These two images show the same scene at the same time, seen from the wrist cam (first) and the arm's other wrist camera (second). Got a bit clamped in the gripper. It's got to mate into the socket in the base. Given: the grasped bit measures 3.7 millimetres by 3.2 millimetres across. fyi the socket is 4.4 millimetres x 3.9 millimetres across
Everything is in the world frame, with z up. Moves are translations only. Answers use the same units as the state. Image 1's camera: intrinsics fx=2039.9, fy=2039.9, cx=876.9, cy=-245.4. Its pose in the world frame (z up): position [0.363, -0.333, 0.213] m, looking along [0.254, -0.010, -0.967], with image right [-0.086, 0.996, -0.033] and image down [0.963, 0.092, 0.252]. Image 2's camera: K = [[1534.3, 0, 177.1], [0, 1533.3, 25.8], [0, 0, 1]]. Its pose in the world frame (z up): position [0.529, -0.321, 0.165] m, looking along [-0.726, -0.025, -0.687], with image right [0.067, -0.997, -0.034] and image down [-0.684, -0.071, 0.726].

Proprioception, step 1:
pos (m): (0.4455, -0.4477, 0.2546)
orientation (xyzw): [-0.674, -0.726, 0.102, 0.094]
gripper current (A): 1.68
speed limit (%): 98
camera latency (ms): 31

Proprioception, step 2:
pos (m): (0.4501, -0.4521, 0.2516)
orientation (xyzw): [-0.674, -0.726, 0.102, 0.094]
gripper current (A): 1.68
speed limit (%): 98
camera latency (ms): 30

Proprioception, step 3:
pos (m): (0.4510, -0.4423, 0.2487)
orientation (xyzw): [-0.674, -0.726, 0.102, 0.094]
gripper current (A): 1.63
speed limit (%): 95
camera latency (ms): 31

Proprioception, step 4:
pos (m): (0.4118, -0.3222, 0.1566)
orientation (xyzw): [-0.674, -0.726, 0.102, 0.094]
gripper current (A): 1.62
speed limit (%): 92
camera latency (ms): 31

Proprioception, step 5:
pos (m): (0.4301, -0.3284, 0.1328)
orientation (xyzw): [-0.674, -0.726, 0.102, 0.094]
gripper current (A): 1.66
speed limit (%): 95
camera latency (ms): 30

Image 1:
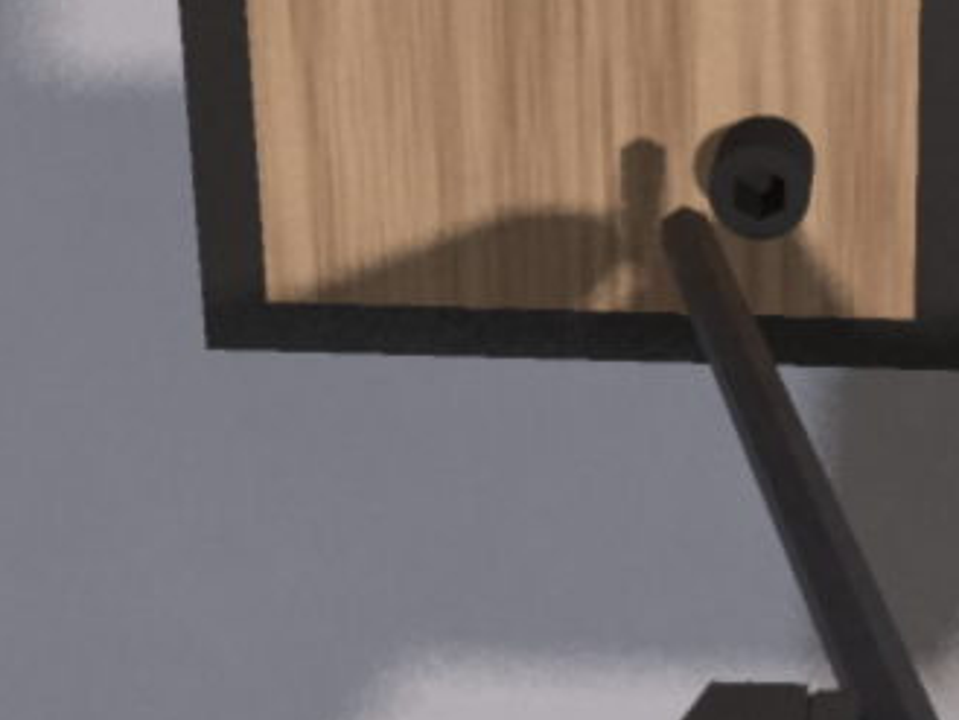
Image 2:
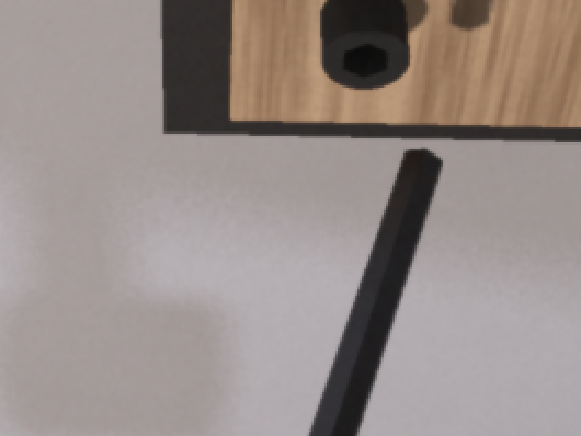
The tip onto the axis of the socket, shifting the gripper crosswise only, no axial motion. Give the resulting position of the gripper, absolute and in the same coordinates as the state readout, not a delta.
(0.4317, -0.3238, 0.1328)
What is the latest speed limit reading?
95%
